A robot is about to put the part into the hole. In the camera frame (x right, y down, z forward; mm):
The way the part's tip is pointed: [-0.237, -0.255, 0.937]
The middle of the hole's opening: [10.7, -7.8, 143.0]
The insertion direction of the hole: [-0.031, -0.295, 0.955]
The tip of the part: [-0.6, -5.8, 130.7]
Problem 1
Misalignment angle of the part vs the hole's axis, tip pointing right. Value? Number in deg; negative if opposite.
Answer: -12
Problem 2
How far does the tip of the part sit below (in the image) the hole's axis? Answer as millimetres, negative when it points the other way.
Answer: -1.8
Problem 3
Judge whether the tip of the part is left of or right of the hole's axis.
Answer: Left
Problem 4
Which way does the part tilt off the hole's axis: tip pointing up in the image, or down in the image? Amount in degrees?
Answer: Down, 2°
